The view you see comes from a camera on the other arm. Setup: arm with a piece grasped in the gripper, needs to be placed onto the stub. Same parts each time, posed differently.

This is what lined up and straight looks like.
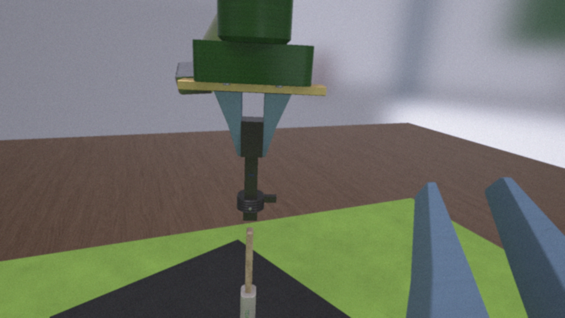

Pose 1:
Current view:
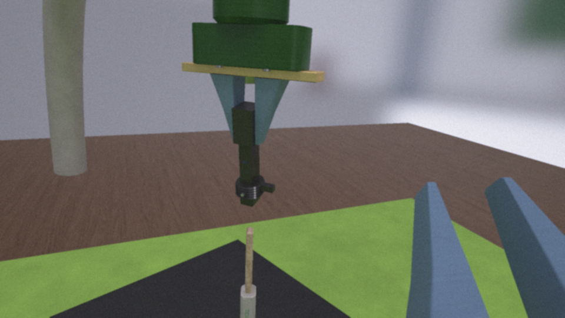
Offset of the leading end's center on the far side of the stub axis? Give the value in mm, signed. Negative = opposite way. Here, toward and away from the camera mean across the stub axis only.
4.5
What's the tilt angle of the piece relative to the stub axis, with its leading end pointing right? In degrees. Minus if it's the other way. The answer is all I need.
2
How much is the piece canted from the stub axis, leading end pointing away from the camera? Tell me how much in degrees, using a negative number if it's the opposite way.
8
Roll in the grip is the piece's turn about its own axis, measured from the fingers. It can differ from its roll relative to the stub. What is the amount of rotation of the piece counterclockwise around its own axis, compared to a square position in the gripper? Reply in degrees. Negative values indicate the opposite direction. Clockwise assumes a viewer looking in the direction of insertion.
1
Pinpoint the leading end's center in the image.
(250, 200)
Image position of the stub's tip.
(249, 229)
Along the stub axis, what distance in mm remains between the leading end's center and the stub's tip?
22.4 mm

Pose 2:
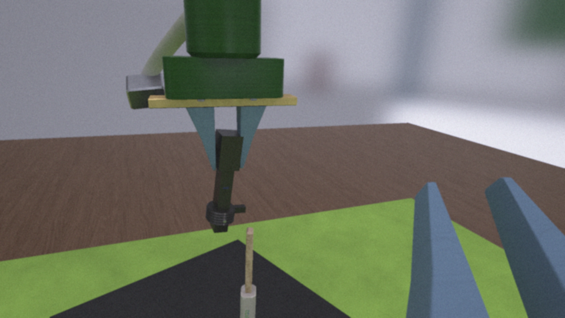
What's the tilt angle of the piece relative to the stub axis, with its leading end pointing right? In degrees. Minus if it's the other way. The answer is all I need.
-6
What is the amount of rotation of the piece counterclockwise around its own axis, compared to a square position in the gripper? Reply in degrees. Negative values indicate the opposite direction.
7
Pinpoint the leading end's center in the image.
(218, 227)
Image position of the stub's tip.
(249, 229)
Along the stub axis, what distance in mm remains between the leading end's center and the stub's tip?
1.8 mm

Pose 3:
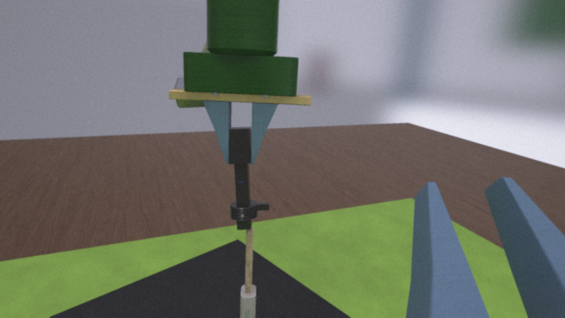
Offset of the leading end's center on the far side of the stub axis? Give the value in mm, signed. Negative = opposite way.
-1.5
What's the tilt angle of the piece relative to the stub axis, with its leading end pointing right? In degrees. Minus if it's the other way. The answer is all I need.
4
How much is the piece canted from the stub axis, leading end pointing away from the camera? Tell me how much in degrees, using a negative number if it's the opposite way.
-9
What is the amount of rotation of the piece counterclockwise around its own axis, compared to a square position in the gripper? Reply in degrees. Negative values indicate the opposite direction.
0
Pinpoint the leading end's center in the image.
(244, 226)
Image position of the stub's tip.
(249, 229)
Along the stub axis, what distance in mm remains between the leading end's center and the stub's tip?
3.6 mm

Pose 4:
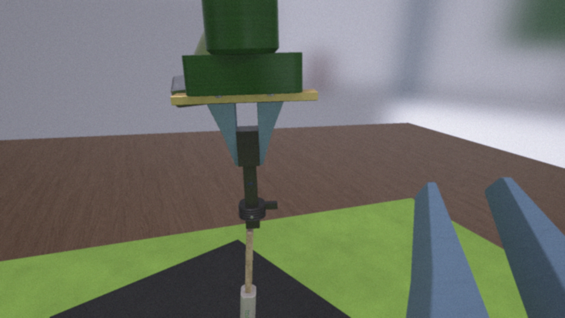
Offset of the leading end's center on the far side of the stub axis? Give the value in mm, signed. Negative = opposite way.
0.0
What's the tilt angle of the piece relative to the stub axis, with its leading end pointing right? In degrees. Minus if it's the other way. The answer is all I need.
4
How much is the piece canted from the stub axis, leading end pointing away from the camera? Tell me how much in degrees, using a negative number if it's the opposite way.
0
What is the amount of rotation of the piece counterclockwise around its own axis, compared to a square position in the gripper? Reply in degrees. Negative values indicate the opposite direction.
0
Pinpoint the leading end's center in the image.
(253, 224)
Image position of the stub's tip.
(249, 229)
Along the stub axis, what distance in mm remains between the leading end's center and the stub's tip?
4.6 mm

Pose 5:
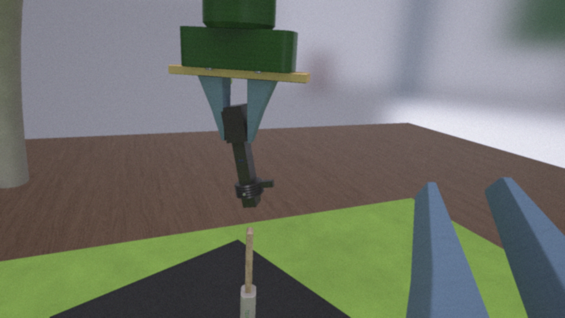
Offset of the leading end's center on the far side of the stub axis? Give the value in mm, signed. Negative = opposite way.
2.9
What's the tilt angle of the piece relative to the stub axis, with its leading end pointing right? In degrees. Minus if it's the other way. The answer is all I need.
11
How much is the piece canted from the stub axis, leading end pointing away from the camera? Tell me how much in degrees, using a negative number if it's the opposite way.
-5
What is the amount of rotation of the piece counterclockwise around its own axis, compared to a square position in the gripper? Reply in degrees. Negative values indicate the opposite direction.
0
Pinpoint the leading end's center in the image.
(252, 203)
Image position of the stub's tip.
(249, 229)
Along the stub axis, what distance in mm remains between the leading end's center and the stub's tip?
20.5 mm

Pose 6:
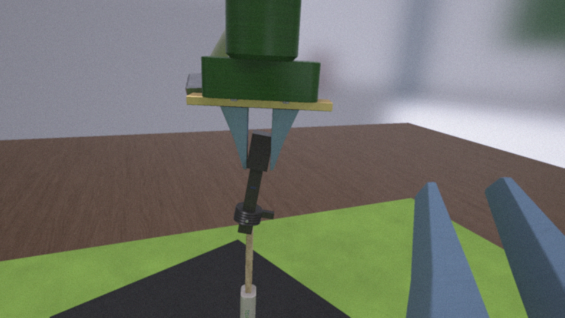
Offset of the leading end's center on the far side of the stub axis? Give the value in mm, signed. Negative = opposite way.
-3.8
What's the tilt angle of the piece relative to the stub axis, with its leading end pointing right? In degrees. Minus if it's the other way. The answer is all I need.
-9
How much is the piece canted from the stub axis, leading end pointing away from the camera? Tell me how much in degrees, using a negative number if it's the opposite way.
-4
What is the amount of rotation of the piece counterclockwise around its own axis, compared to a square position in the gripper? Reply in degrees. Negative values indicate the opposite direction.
0
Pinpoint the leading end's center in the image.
(245, 229)
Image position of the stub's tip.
(249, 229)
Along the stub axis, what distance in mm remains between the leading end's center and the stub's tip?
2.0 mm

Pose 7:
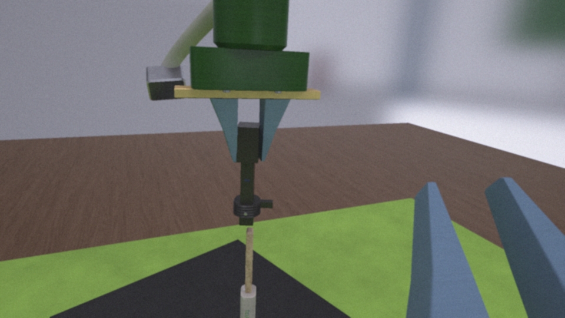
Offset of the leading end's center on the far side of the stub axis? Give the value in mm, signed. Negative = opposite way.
-0.3
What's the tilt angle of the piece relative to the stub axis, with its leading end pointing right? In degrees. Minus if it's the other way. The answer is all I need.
0
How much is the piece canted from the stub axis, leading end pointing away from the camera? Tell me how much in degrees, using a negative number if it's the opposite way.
0
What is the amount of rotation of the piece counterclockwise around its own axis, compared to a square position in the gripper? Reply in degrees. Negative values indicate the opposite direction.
-16
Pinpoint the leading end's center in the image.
(246, 221)
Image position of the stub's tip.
(249, 229)
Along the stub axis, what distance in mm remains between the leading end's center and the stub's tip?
7.4 mm
